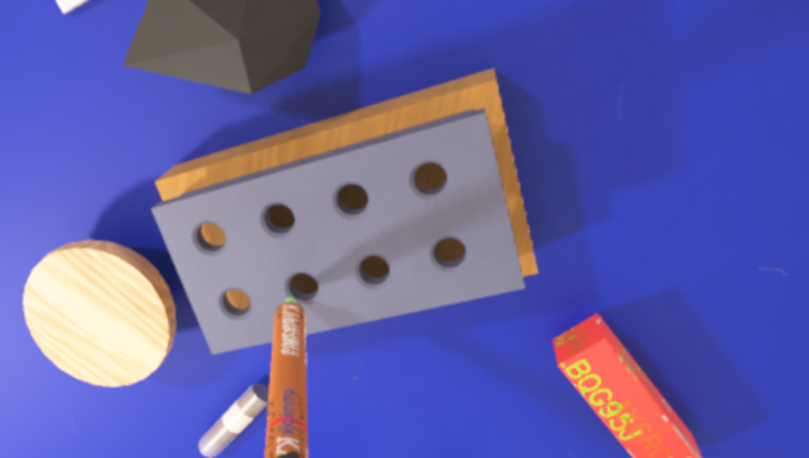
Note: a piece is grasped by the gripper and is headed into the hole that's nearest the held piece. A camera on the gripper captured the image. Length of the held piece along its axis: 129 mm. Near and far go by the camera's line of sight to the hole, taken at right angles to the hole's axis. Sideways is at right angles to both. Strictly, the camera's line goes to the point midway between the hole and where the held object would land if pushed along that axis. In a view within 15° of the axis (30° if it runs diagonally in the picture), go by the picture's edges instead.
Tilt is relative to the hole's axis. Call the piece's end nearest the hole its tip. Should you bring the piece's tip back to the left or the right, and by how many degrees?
The right, 9°

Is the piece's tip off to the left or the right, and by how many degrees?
The left, 9°

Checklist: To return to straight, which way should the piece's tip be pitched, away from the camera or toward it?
The tip should be pitched 7° toward the camera.

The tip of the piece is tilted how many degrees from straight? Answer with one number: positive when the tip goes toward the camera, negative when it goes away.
-7°

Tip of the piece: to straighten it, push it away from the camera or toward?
Toward

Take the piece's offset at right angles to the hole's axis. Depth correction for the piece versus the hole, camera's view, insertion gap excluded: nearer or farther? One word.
nearer

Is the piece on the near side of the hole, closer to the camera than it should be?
No

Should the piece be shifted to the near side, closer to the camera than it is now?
Yes

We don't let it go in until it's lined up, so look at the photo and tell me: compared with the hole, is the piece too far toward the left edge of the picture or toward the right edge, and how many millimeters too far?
Toward the left edge, 2.5 mm

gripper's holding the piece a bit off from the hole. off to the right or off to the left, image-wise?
to the left
